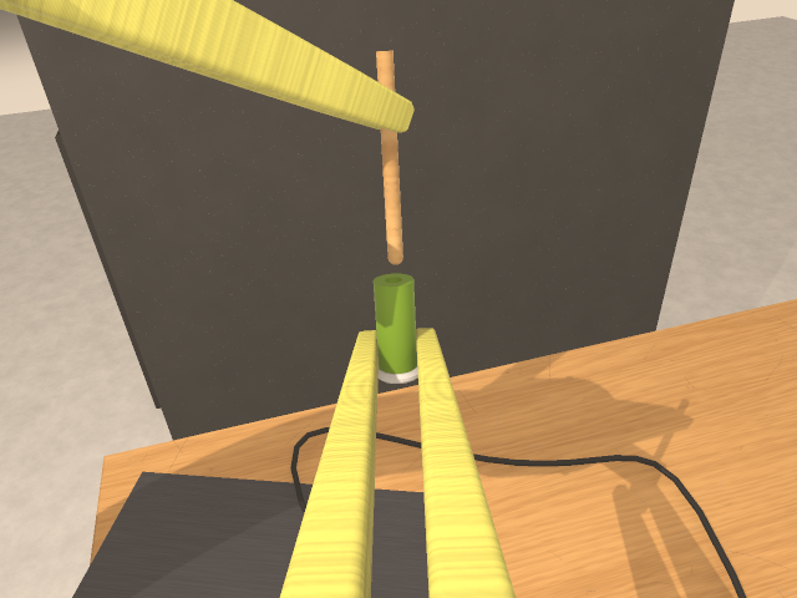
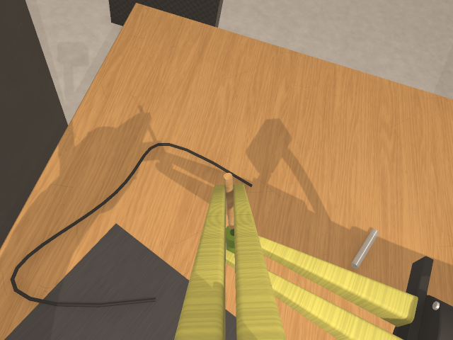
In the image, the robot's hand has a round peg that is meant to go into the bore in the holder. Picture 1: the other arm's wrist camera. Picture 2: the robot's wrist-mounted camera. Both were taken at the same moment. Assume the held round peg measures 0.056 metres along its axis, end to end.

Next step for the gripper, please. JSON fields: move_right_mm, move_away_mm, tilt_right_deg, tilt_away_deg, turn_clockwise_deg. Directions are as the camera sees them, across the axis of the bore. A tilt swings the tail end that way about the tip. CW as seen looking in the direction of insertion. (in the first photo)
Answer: {"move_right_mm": -0.9, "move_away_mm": -1.2, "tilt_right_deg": 0, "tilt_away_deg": 0, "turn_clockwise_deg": 0}
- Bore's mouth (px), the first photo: (393, 280)
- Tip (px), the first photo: (395, 264)
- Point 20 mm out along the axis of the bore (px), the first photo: (389, 210)
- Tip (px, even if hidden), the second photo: (232, 227)
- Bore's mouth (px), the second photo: (233, 232)
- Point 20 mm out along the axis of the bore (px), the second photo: (232, 217)
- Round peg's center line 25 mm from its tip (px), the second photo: (230, 207)
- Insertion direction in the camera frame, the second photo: [0.05, 0.58, 0.82]
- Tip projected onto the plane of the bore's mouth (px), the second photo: (232, 230)
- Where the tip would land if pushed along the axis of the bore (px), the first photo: (396, 278)
